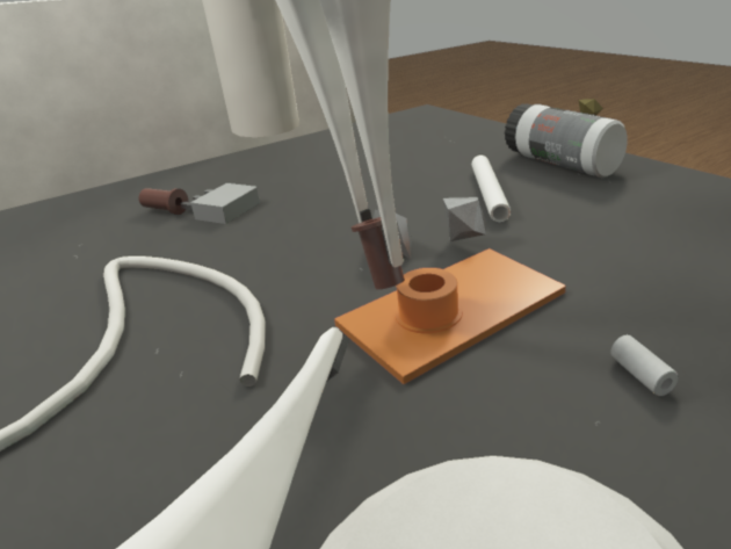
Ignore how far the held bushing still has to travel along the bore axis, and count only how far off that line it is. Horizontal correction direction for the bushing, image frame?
right

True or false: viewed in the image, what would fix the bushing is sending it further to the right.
True

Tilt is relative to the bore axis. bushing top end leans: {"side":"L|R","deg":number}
{"side":"L","deg":11}

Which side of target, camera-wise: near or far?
Near.

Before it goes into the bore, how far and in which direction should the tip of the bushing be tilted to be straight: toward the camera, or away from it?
18° away from the camera

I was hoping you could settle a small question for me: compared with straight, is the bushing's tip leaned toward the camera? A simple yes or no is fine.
Yes

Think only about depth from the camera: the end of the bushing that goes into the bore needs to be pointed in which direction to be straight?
Away from the camera
